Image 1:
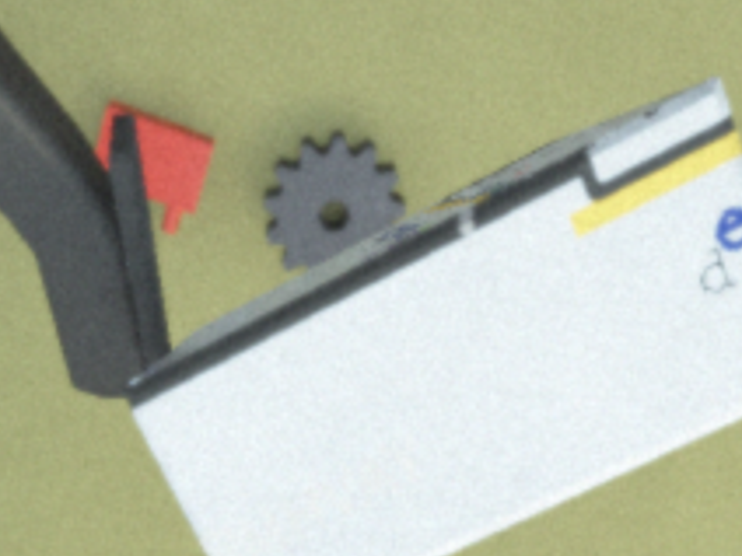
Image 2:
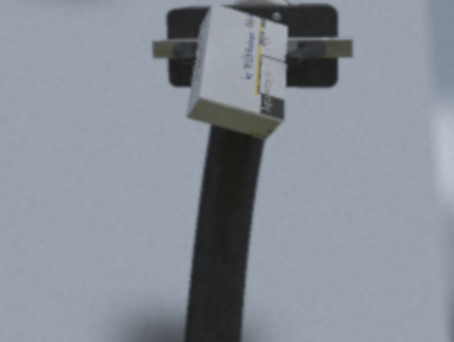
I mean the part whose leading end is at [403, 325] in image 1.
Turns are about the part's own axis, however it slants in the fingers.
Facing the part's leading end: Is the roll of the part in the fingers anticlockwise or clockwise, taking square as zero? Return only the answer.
clockwise
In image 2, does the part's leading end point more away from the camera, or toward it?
toward
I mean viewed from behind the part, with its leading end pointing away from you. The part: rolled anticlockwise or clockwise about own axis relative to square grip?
anticlockwise
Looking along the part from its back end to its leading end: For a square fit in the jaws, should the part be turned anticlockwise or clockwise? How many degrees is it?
27° clockwise
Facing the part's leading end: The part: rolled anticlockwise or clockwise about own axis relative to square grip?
clockwise
